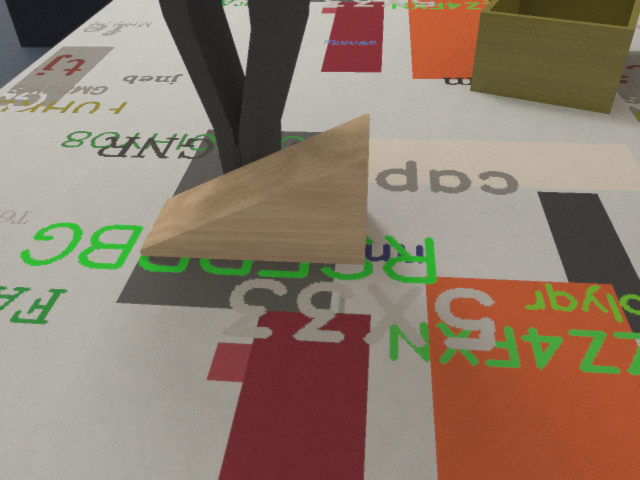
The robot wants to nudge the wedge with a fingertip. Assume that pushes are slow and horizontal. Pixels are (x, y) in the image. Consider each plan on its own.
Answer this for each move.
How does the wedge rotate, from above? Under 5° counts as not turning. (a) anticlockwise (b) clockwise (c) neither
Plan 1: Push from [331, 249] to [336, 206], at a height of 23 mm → a
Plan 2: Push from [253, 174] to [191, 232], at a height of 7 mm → a
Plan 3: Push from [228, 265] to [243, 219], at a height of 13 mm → b
